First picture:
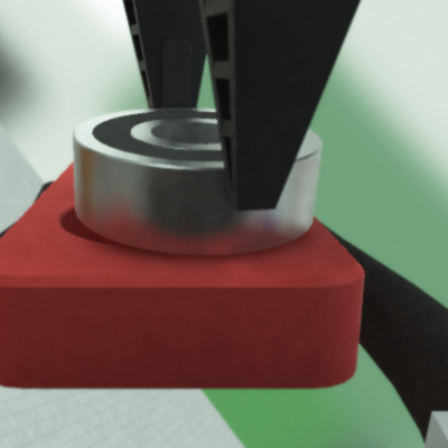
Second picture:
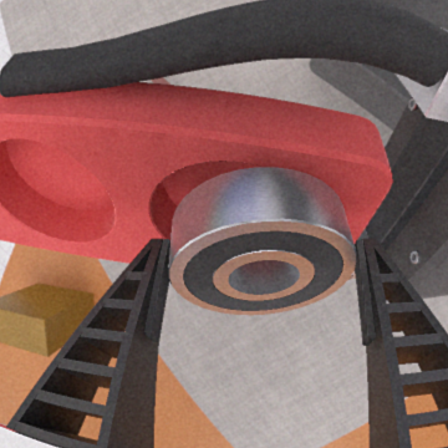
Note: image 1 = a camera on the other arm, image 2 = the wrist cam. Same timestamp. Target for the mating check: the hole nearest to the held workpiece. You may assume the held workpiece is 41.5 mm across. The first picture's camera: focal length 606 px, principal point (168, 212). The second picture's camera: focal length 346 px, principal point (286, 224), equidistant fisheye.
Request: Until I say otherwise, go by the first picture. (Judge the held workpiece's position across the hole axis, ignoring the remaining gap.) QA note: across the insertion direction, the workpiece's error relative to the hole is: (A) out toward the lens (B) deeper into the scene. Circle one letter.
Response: A

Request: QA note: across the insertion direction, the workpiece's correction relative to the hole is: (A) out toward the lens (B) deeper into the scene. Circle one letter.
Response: B

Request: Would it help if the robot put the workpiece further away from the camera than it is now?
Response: Yes

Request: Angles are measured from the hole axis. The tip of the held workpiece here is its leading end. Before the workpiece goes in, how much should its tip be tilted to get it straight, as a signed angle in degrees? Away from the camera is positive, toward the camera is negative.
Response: -7.0°

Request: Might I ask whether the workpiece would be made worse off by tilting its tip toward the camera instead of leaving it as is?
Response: No

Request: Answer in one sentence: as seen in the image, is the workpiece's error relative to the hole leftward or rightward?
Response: Its error is rightward.

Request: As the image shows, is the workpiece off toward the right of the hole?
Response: Yes

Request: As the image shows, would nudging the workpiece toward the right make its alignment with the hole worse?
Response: Yes

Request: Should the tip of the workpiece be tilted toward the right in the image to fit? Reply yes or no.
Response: yes

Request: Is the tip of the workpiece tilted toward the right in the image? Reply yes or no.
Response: no
